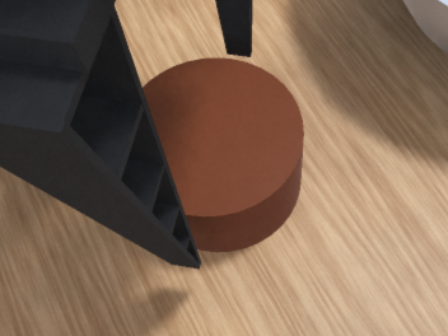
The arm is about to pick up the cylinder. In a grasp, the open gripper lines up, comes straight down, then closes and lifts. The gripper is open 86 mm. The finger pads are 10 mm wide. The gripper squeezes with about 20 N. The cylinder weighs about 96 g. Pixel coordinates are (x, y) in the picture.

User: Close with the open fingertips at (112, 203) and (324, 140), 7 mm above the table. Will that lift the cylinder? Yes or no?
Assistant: Yes
